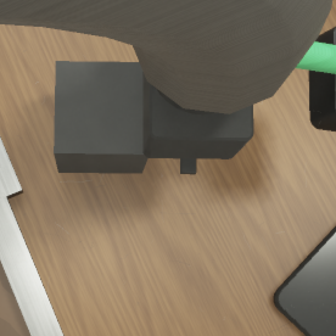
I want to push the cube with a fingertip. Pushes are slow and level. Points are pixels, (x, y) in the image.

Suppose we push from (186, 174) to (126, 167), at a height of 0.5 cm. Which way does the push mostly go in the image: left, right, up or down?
left

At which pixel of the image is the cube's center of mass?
(101, 120)

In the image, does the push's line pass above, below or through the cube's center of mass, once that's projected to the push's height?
Below it

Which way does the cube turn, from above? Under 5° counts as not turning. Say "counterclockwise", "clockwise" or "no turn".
clockwise
